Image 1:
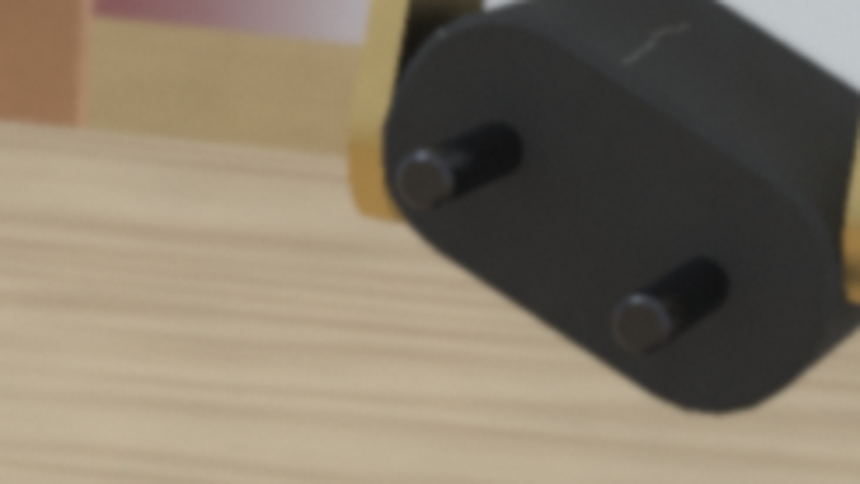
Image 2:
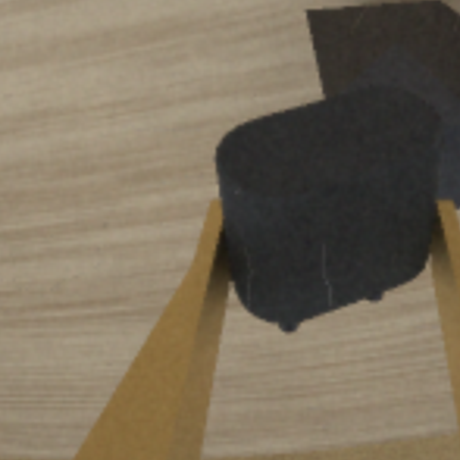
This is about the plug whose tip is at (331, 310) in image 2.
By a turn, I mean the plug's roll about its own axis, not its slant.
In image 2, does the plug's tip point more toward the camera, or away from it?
Away

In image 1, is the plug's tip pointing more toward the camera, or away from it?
Toward

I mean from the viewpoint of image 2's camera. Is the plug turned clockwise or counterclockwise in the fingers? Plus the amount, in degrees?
Counterclockwise, 24°
